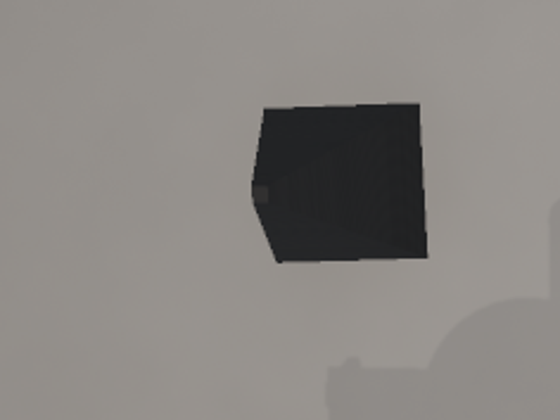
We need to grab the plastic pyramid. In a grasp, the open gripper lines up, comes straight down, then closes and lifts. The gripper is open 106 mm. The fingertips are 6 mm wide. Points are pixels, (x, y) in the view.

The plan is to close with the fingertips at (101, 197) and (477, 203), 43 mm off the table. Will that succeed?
Yes.
